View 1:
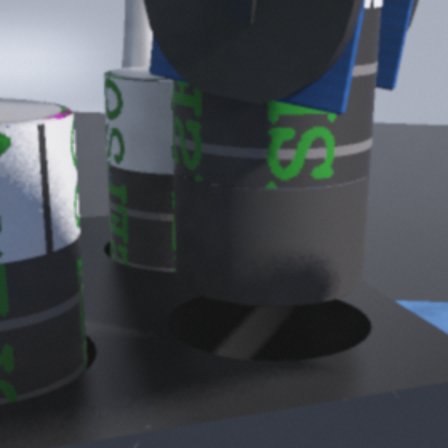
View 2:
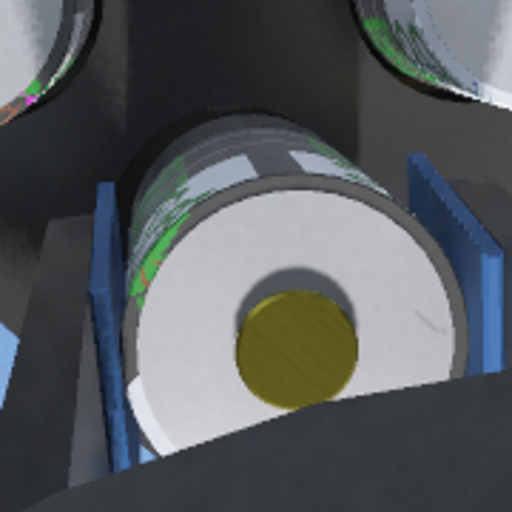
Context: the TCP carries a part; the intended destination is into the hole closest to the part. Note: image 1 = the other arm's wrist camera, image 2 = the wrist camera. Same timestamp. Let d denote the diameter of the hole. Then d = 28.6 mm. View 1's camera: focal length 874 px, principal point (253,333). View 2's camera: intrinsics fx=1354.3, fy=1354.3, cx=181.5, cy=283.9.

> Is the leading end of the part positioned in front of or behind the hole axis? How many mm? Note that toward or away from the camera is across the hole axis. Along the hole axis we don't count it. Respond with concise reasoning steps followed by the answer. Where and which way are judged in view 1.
Tip at (268,276), hole at (269,320)
Gap along the axis ≈ 6.0 mm
Pushed straight in, it lands at (267,316)
Its miss has a component of 3.7 px away from the viewer
Scale that way ≈ 2.5 px/mm
Offset = 3.7 / 2.5 = 1.5 mm
Answer: 1.5 mm behind
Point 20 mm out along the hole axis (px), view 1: (273,179)
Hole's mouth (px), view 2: (233,231)
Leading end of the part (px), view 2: (248,232)
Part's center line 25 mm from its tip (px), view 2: (267,279)
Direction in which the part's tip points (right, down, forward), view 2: [-0.02, -0.21, 0.98]
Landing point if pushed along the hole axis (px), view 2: (244,223)
